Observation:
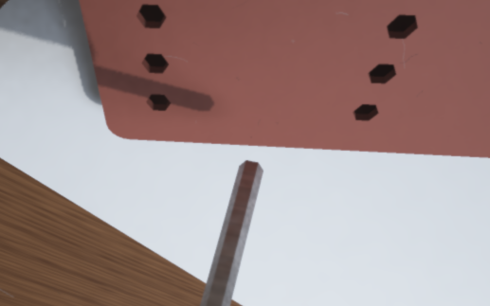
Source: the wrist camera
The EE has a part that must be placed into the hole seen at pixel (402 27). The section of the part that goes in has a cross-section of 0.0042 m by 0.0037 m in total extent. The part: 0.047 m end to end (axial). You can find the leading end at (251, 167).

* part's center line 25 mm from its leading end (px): (216, 298)
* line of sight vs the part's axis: 51°
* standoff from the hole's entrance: 11.1 mm
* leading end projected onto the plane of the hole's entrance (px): (252, 118)
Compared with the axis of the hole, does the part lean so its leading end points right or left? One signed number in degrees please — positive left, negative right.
-11
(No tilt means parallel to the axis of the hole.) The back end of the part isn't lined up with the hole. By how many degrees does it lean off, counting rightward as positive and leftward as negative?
-11°
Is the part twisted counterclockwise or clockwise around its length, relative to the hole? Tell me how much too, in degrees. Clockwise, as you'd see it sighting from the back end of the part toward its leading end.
counterclockwise, 1°
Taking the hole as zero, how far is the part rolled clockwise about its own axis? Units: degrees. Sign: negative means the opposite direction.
-1
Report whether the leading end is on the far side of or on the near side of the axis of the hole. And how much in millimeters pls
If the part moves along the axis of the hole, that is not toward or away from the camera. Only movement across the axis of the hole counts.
far side, 13.7 mm
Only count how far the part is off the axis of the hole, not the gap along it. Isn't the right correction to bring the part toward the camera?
Yes
